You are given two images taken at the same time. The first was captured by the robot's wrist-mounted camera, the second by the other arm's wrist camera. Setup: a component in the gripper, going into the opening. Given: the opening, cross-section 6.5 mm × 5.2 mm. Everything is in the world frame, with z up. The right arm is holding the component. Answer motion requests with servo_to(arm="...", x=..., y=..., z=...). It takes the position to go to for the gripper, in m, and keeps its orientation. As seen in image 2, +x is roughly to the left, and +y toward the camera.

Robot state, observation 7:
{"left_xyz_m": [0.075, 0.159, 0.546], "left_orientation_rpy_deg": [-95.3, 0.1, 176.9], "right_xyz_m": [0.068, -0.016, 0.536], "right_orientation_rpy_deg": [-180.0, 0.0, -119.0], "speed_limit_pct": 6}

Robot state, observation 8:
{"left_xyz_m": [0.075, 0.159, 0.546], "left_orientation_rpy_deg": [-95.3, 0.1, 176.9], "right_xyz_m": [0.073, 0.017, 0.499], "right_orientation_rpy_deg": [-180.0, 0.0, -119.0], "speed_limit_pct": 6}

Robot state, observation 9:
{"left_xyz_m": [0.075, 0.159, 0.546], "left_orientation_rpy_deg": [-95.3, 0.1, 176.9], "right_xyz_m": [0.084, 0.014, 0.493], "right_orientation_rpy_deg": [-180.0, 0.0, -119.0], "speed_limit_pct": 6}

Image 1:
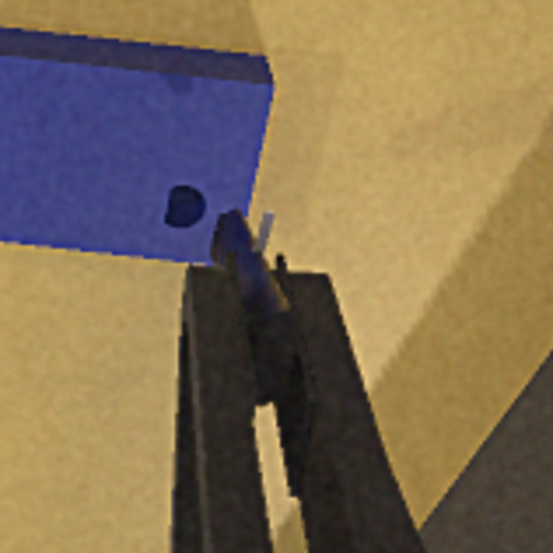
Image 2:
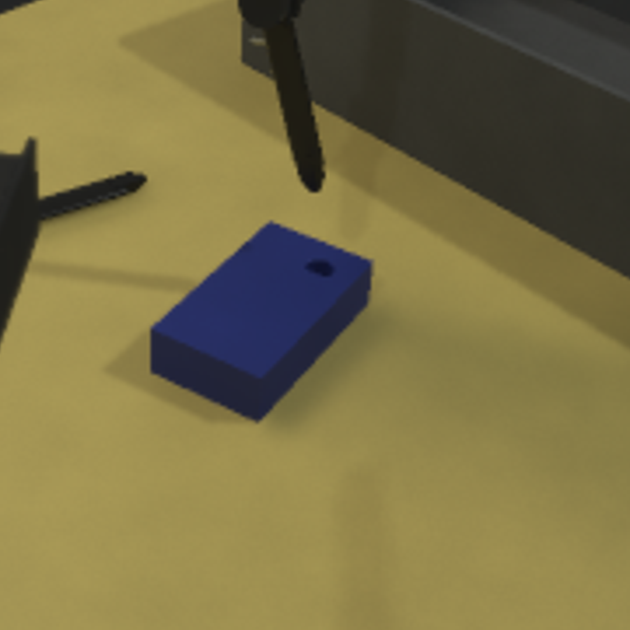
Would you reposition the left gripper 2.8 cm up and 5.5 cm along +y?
servo_to(arm="left", x=0.075, y=0.214, z=0.574)
